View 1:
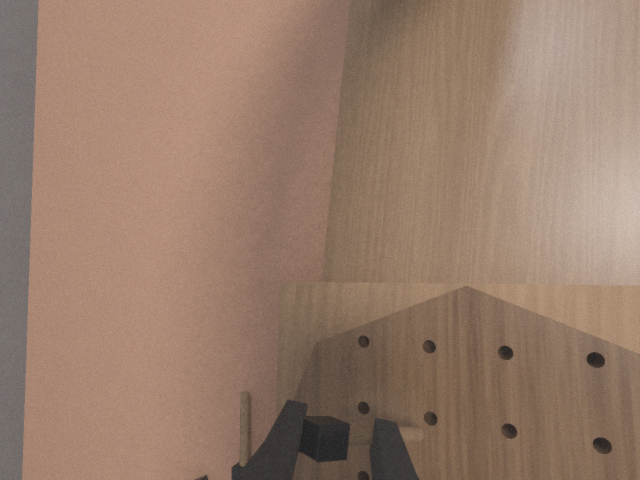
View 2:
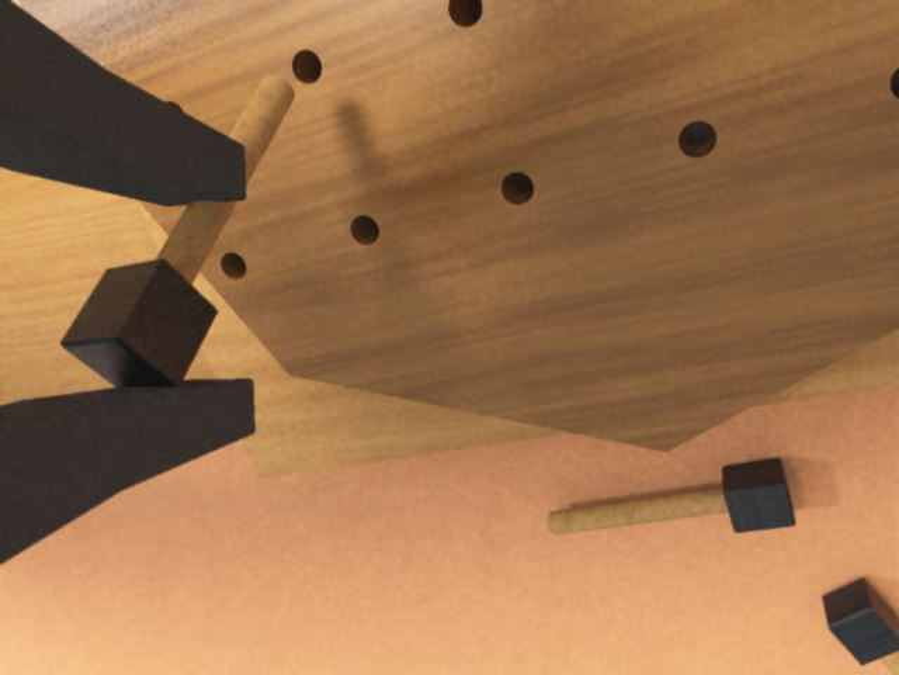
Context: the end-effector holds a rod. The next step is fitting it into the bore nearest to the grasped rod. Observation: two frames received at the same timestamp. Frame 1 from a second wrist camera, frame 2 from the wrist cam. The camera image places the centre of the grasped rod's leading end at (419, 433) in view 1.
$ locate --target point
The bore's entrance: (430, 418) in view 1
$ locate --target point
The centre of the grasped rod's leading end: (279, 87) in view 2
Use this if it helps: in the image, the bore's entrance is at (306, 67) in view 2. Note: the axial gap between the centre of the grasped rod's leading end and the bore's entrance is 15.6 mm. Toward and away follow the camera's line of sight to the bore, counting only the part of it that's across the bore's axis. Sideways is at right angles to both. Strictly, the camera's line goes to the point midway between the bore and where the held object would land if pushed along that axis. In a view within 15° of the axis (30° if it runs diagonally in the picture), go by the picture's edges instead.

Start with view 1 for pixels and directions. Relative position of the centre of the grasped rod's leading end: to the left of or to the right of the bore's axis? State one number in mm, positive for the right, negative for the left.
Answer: -1.8
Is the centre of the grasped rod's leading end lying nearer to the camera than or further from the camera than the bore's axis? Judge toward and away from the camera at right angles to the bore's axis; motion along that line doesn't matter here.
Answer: further
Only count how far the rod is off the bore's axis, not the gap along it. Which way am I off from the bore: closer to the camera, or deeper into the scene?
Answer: Deeper into the scene.
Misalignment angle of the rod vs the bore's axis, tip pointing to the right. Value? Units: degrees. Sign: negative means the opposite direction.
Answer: 32
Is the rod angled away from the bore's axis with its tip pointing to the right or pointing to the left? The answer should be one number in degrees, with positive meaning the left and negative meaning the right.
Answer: -32
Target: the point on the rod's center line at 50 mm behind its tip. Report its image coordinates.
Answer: (324, 437)
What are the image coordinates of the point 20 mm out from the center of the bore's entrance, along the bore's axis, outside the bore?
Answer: (423, 434)
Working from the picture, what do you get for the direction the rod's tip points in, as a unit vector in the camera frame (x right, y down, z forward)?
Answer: [0.80, 0.26, 0.54]
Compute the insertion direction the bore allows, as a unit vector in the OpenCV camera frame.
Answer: [0.41, 0.12, 0.90]
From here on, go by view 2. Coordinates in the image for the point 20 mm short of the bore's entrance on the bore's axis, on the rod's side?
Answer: (253, 76)
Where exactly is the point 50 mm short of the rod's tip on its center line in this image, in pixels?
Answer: (143, 325)
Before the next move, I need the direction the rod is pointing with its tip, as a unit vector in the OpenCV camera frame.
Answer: [0.24, -0.81, 0.54]
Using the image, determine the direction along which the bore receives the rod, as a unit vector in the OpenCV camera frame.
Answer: [0.28, -0.38, 0.88]
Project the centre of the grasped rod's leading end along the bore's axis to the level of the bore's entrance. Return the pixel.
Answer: (319, 79)
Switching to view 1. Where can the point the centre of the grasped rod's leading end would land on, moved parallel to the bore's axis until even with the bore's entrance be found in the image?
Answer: (424, 421)
